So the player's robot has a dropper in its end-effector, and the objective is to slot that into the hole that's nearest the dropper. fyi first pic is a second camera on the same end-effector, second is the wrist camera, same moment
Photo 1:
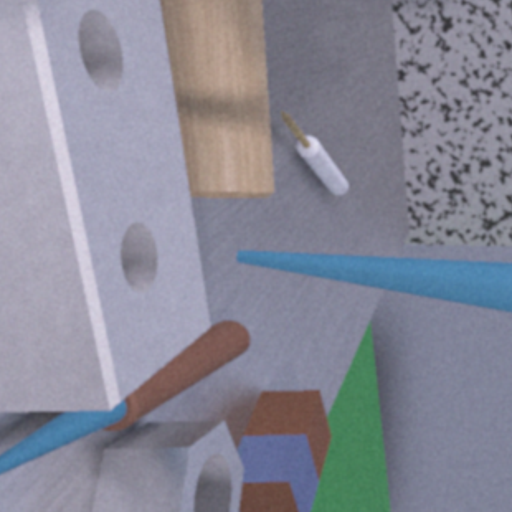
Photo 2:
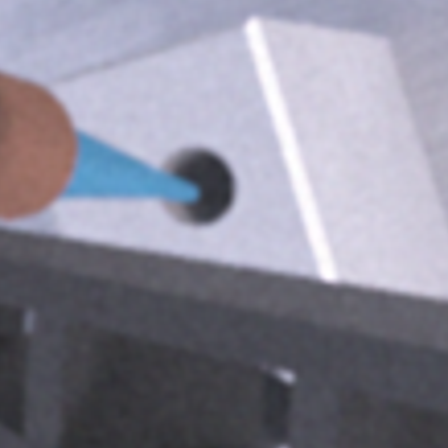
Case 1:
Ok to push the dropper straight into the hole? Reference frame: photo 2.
No. Tilt the dropper's tail end 5.9° toward the bottom of the picture and 2.1° to the far side, pivoting on its tip. Shift the dropper 0.7 mm toward the top of the picture and 4.5 mm to the far side. Then push it straight in.
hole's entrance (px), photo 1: (140, 257)
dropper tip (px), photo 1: (239, 256)
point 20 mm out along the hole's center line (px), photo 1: (295, 260)
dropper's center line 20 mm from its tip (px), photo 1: (392, 273)
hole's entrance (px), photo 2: (195, 186)
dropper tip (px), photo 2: (189, 192)
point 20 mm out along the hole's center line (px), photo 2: (129, 190)
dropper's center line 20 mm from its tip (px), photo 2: (123, 176)
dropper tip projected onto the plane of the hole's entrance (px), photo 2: (234, 190)
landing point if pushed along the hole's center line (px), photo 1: (121, 254)
